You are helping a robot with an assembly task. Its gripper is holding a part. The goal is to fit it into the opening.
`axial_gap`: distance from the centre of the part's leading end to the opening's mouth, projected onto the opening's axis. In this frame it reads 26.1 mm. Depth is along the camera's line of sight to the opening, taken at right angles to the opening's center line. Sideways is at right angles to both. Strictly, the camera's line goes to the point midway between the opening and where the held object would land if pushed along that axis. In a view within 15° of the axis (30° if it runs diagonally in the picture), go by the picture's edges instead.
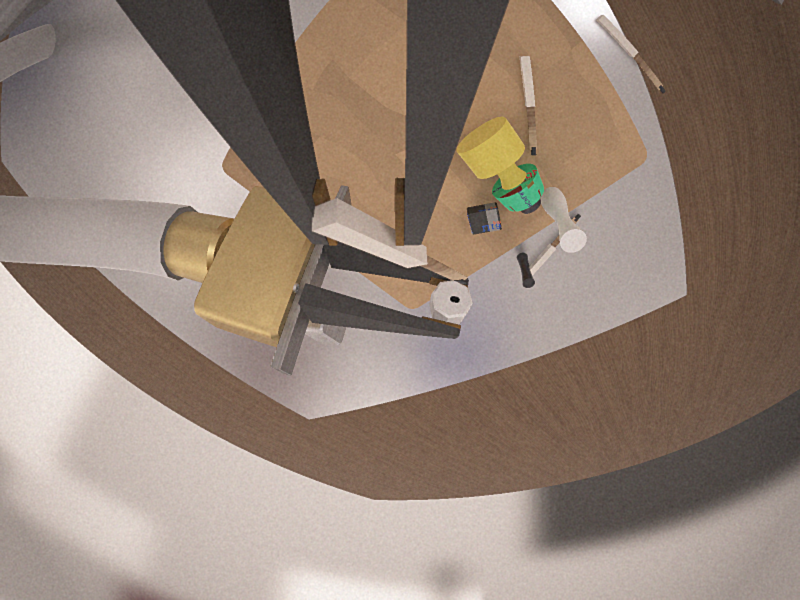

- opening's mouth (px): (454, 299)
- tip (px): (463, 280)
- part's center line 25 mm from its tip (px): (443, 270)
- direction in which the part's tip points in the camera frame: [0.51, 0.12, 0.85]
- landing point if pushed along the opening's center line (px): (455, 300)
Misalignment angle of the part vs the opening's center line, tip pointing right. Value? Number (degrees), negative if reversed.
22
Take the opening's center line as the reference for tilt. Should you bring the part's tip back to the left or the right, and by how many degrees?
The left, 22°
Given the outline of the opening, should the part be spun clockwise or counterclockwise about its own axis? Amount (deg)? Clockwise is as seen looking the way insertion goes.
Unclear from this view: somewhere between 32 degrees clockwise and 3 degrees clockwise. A closer look or another angle would help.
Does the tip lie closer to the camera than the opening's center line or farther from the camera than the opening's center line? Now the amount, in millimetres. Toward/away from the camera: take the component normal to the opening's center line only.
0.7 mm closer
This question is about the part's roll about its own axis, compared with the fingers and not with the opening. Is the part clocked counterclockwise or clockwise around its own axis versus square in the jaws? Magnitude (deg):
Unclear from this view: somewhere between 19 degrees clockwise and 10 degrees counterclockwise. I'd look again from closer, or from another side.
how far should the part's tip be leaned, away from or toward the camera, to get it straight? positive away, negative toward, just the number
-26°
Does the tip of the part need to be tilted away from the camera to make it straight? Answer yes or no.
no
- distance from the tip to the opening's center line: 1.0 mm
